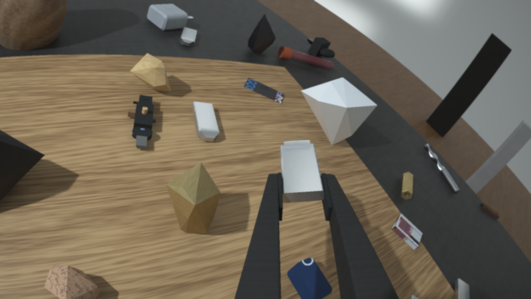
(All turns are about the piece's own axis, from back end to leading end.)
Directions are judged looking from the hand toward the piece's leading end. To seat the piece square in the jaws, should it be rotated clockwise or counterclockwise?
clockwise
